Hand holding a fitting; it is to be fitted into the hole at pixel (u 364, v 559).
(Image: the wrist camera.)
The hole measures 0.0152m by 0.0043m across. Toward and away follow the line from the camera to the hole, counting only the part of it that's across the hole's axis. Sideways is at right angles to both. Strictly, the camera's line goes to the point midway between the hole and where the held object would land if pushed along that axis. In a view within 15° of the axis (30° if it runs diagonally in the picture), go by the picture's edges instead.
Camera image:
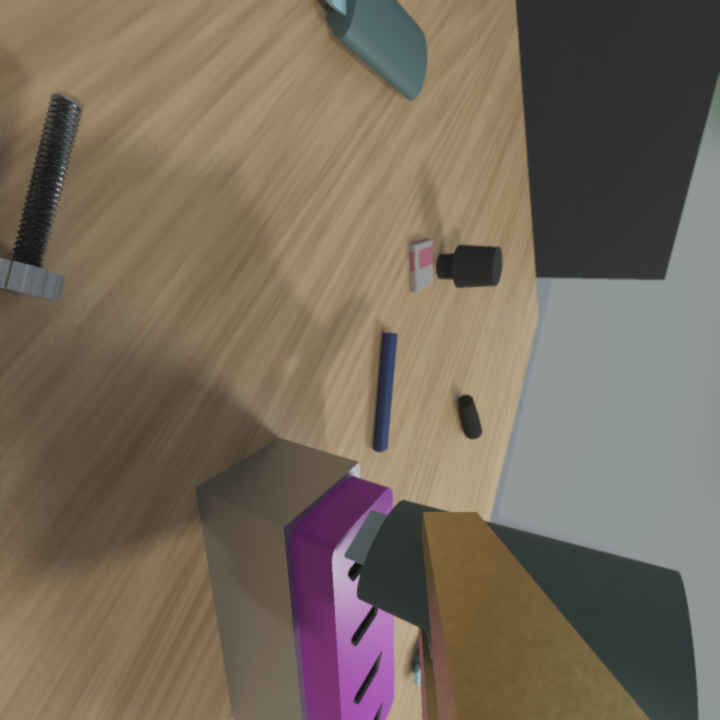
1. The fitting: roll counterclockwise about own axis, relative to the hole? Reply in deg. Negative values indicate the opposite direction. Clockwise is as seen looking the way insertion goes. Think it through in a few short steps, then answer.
Across its tip, its midline runs from (346, 558) to (371, 516)
Matched to the hole, that would run from (345, 553) to (372, 520)
So it's rolled about 14° counterclockwise
=> 14

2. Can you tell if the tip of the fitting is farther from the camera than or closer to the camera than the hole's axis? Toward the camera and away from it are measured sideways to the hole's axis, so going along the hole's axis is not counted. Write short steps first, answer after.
Tip at (359, 536), hole at (364, 559)
Gap along the axis ≈ 2.3 mm
Pushed straight in, it lands at (351, 533)
Its miss has a component of 20.9 px closer to the camera
Scale that way ≈ 1.61 px/mm
Offset = 20.9 / 1.61 = 13.0 mm
=> closer

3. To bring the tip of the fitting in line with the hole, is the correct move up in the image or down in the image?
down

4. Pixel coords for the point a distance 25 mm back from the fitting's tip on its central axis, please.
(457, 570)

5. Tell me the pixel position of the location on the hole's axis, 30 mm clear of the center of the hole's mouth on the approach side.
(473, 608)

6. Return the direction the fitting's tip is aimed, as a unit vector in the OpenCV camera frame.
[-0.86, -0.07, 0.51]

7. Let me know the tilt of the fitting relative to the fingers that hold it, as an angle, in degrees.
59

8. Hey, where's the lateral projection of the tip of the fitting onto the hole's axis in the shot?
(372, 562)

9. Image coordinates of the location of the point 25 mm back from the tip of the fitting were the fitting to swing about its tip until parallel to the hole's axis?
(456, 576)
